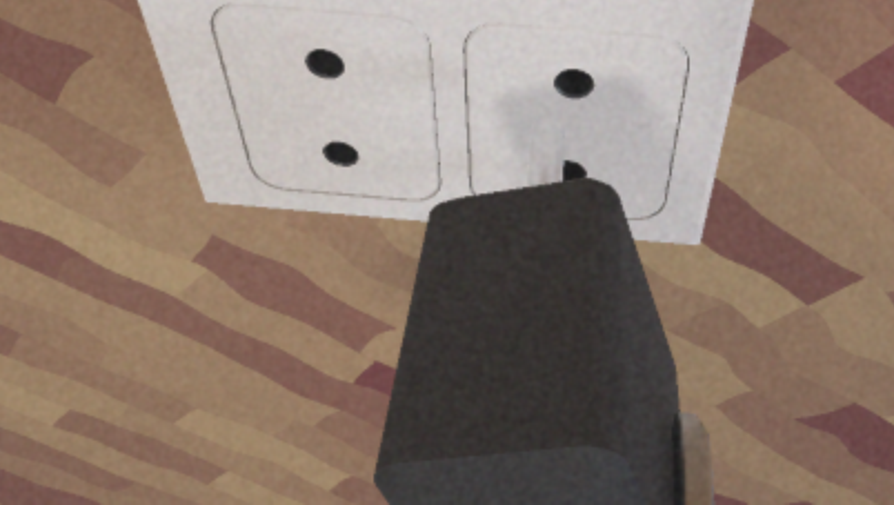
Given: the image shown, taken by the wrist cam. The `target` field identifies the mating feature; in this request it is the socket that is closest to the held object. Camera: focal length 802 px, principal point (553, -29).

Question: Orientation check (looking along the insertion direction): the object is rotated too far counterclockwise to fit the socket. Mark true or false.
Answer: True

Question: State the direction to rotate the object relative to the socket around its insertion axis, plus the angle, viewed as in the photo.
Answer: clockwise, 17°

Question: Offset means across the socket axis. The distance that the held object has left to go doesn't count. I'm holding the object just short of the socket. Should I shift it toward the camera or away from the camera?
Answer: I should shift it away from the camera.

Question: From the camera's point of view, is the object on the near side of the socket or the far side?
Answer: The near side.

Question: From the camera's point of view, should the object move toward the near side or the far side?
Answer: Toward the far side.

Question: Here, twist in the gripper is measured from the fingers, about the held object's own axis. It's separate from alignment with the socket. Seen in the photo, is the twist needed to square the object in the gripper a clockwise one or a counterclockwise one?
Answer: It's a clockwise twist.

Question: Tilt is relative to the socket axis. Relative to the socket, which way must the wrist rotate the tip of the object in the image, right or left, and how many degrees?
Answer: Right, 2 degrees
